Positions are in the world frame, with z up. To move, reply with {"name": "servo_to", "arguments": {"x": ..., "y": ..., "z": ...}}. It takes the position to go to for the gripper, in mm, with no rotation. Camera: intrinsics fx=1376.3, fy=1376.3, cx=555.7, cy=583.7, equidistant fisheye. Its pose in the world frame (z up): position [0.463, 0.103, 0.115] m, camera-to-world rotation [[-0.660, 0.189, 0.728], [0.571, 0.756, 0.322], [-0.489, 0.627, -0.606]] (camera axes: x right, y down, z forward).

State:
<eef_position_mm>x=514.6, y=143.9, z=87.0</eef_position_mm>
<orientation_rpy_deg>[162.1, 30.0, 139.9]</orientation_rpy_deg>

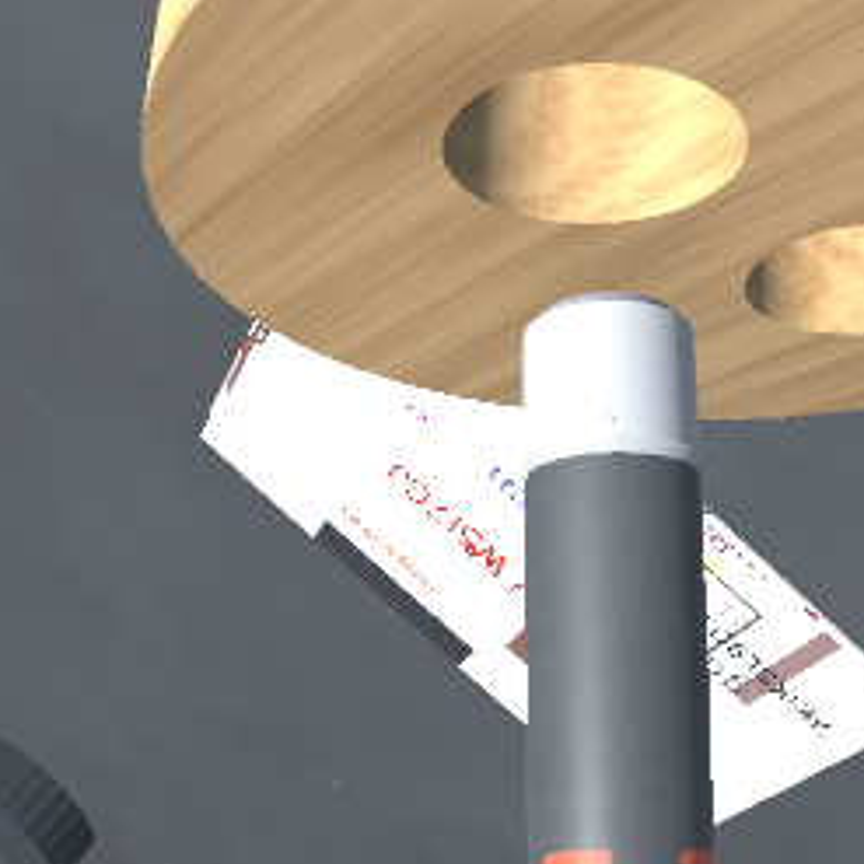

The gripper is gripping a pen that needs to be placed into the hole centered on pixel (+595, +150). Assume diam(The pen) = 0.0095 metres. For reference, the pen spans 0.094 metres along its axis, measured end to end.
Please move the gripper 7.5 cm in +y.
{"name": "servo_to", "arguments": {"x": 514.6, "y": 218.9, "z": 87.0}}
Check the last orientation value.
[162.1, 30.0, 139.9]
